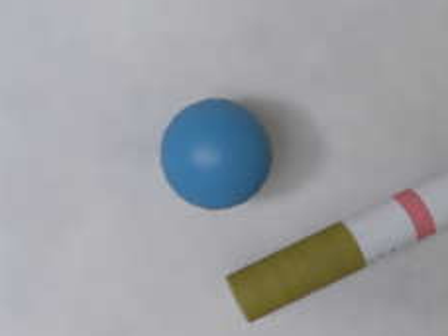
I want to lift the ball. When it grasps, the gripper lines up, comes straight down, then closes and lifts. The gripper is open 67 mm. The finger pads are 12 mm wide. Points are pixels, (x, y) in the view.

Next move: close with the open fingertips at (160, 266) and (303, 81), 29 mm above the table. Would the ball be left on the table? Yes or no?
Yes
